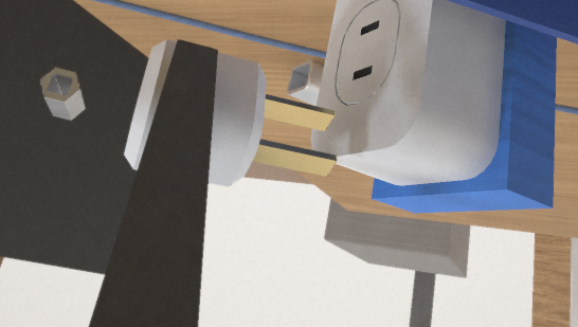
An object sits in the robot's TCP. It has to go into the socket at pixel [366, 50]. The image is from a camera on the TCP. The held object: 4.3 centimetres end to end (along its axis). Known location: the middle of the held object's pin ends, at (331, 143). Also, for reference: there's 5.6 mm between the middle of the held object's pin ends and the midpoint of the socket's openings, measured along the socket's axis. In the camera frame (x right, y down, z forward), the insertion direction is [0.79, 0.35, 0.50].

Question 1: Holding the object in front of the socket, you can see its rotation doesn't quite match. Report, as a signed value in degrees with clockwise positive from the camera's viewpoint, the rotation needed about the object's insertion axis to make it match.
+24 degrees
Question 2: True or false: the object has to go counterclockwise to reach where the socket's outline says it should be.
False.
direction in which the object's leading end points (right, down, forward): [0.93, 0.24, 0.29]
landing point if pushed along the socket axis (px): (350, 150)
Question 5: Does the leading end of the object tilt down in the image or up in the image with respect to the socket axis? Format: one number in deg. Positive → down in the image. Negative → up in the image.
-9
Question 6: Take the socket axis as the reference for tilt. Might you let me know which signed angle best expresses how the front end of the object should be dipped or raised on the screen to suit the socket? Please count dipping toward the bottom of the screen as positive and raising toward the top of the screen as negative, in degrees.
+9°
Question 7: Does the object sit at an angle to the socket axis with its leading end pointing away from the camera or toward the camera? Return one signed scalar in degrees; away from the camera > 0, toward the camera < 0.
-13
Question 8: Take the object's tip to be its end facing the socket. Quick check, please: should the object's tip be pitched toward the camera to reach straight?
No
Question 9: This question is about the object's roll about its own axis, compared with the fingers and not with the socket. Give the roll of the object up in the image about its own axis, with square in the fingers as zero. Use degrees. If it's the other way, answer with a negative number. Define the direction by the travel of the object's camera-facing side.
0
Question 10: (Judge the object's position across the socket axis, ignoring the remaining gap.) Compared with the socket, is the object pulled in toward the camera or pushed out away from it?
Pulled in
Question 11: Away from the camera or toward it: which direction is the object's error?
Toward the camera.
